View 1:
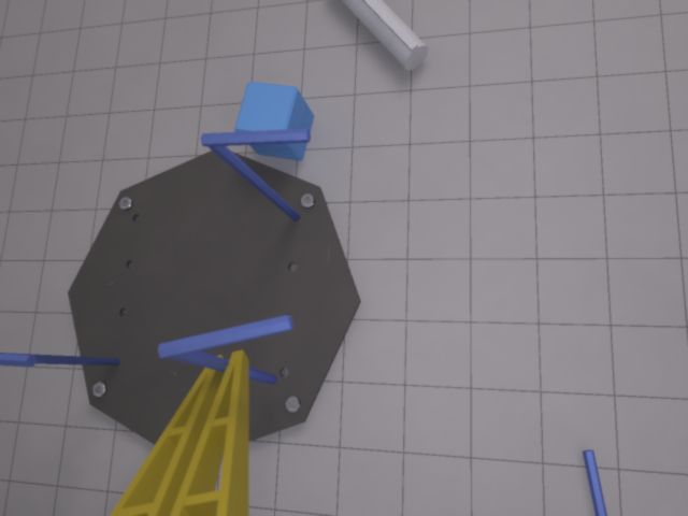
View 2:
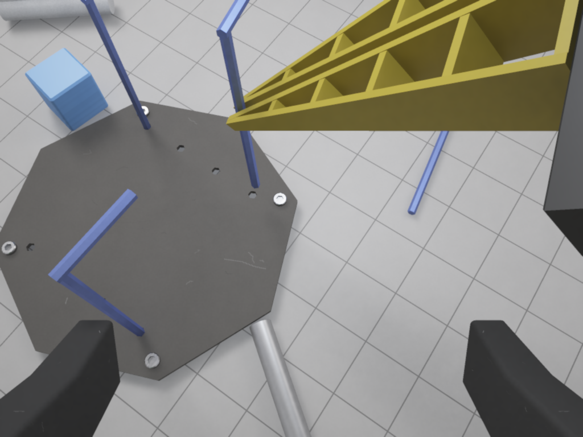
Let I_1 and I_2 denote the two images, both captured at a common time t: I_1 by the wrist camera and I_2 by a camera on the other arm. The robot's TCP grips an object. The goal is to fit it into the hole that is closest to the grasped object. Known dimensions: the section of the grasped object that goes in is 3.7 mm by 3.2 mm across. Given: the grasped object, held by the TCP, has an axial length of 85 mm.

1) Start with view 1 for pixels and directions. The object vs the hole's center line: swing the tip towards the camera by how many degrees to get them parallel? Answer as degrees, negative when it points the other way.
3.5

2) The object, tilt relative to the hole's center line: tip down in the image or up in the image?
down

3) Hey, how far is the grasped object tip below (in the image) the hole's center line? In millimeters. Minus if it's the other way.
3

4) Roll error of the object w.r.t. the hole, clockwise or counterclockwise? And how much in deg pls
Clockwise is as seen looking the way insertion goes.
Unclear from this view: probably between 3.0° counterclockwise and 31.0° counterclockwise. A closer look or another angle would help.
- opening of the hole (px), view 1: [284, 372]
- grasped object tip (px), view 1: [273, 379]
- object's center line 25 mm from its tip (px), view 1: [251, 373]
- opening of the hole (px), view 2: [252, 194]
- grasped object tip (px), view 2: [255, 185]
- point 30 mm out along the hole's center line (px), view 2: [246, 161]
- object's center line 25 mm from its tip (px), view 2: [248, 150]
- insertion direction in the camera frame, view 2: [0.01, 0.40, 0.92]
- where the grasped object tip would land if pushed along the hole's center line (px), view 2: [257, 197]
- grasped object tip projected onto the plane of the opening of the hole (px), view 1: [284, 379]
